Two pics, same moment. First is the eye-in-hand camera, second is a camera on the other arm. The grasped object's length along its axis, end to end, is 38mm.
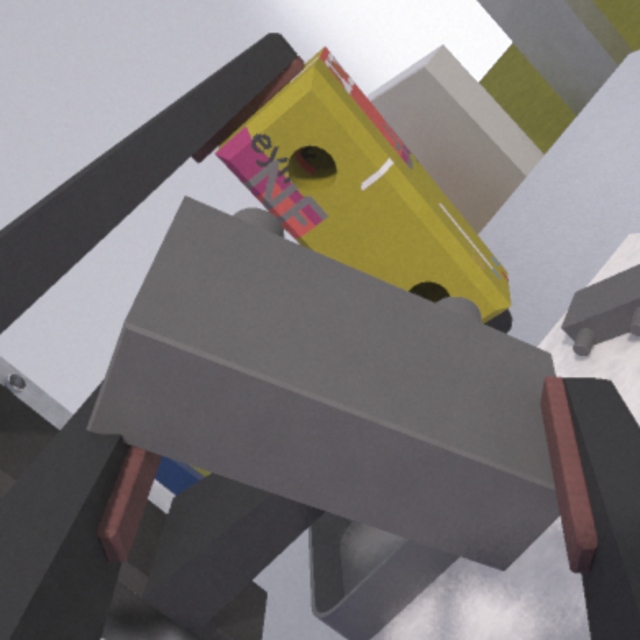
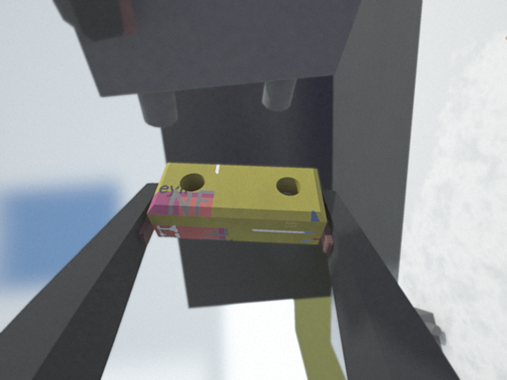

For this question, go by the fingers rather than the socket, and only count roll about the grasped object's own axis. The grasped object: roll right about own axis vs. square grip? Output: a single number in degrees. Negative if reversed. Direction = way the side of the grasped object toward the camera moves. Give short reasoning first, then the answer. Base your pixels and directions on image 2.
Across its leading end, its midline runs from [144, 121] to [287, 102]
Square in the fingers, that would run from [159, 143] to [268, 88]
So it's rolled about 27° left
Answer: -27
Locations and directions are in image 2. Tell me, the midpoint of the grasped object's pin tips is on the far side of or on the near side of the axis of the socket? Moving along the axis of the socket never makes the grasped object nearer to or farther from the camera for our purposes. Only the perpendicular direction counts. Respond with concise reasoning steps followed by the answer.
Image 2: leading end at [222, 111], socket at [240, 184]
Image 1: leading end at [358, 275], socket at [372, 238]
Let g be the gap along the axis, d the offset away from image 2's camera, and s the offset to the right in image 2
s ≈ -4.2 mm
In image 2 it looks 20.0 mm out along the axis: 0.68 g + 0.74 d + 0.03 s = 20.0
In image 1 it looks 5.6 mm out along the axis: 0.44 g - 0.75 d + 0.49 s = 5.6
Solving: g = 24.8 mm, d = 4.4 mm
Answer: Far side
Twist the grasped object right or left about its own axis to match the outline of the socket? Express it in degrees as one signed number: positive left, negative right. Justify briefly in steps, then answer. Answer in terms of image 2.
Across its leading end, its midline runs from [144, 121] to [287, 102]
Matched to the socket, that would run from [148, 102] to [295, 119]
So it's rolled about 24° right
Answer: +24
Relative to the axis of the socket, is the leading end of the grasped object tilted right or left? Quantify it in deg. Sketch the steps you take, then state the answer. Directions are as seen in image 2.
Leading end at [222, 111]
20 mm back along its center line: [224, 29]
If it were straight, that would be at [216, 28]
The difference has a component of 8.0 px right
At about 4.69 px/mm, that's 8.0 / 4.69 = 1.7 mm
Its back end leans asin(1.7 / 20) = 5° that way, so its leading end points left
Answer: Left, 5°
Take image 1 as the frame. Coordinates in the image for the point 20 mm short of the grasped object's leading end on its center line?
[350, 360]
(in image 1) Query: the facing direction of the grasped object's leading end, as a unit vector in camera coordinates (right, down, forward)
[0.03, -0.64, 0.77]
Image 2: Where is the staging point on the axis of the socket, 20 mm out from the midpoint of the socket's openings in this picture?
[239, 135]
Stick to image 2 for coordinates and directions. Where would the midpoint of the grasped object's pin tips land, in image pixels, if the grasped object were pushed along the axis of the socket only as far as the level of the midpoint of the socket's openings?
[227, 175]
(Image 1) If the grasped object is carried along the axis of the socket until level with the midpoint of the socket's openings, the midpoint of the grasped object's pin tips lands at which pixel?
[372, 206]
